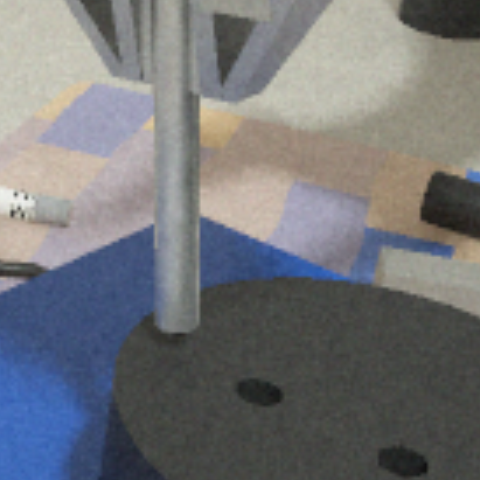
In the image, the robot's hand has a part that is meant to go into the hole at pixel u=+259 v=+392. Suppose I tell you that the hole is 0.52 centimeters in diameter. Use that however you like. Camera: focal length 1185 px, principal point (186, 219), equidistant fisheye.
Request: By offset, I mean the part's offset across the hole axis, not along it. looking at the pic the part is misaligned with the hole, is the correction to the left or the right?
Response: to the right

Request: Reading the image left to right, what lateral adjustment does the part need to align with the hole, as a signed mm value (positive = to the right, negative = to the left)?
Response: +10 mm

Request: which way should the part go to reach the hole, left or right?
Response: right

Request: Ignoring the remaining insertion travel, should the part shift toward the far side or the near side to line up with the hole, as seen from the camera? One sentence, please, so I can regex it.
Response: It should shift toward the near side.

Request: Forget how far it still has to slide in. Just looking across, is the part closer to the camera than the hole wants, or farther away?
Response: farther away

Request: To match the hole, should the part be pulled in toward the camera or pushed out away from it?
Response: Pulled in

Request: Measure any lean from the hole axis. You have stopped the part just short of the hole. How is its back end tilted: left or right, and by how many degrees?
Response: Left, 9°

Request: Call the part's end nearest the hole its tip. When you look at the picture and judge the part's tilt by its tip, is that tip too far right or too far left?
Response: The tip is too far right.
